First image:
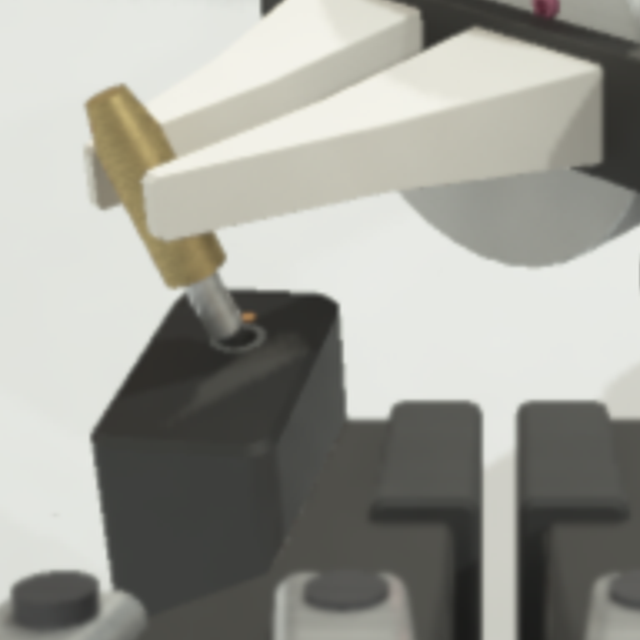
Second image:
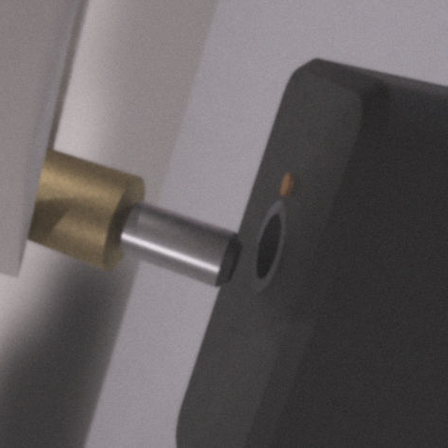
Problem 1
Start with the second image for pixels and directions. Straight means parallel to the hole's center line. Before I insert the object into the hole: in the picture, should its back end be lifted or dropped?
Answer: Dropped

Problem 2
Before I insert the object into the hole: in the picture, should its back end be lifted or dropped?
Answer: Dropped

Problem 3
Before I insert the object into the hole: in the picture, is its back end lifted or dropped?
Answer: Lifted

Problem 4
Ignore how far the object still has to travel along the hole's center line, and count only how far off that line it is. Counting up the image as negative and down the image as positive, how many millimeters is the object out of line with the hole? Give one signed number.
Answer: +2.2 mm

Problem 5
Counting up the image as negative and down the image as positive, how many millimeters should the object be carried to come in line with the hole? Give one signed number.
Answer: -2.2 mm

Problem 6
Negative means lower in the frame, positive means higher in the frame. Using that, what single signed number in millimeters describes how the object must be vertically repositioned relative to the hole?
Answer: +2.2 mm

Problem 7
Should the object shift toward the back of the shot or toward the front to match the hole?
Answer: Toward the front

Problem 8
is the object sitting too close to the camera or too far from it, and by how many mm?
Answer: too far from the camera, 1.2 mm

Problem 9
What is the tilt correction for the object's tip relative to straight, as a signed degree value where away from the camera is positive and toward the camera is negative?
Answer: +20°
